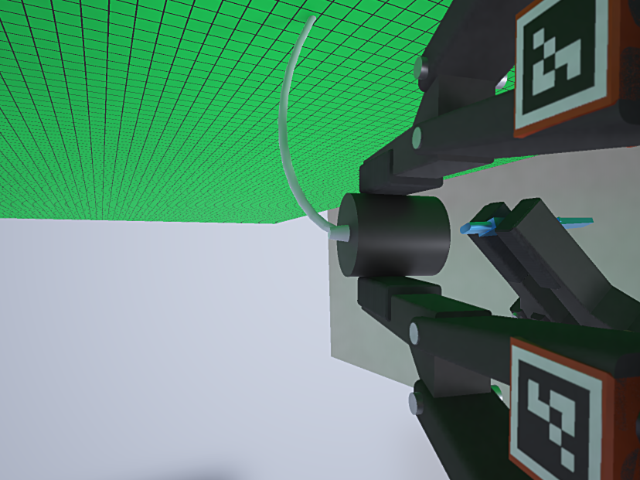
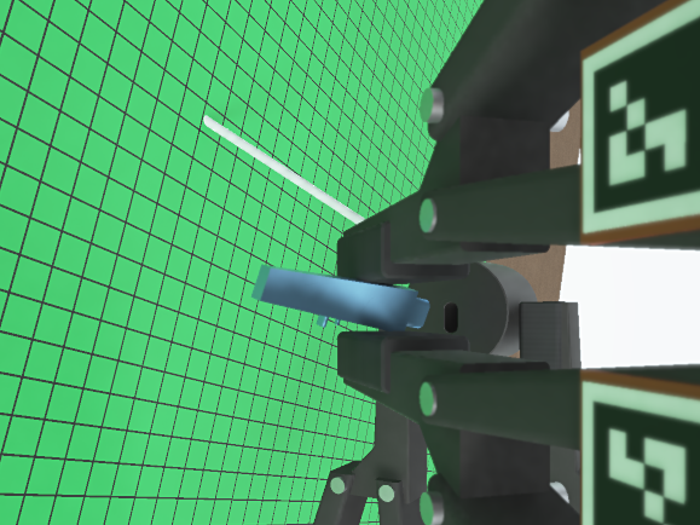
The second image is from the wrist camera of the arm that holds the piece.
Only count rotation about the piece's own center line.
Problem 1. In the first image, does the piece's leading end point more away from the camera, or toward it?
Toward
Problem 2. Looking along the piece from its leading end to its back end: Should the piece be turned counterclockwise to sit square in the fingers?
No
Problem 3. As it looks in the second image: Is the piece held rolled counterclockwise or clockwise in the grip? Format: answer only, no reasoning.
Clockwise
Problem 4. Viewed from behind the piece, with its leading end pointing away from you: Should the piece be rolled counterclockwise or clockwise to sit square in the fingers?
Counterclockwise
